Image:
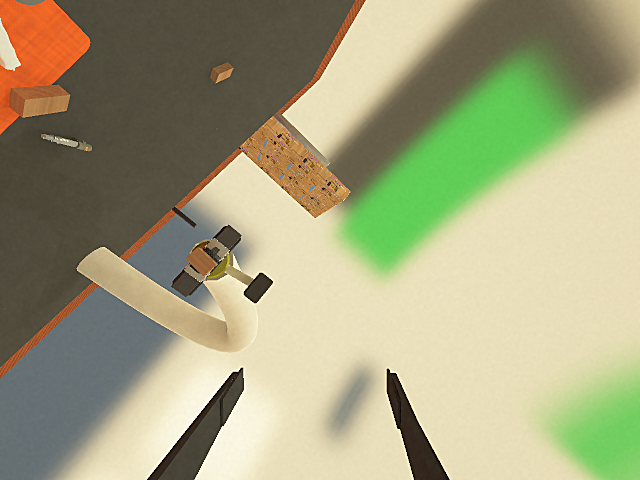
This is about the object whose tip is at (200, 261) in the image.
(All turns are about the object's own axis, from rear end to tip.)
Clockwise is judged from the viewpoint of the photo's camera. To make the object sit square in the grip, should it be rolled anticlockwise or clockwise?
Anticlockwise
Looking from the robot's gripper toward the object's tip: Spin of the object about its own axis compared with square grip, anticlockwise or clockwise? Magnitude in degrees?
Anticlockwise, 6°
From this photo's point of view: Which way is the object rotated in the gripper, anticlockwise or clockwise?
Clockwise
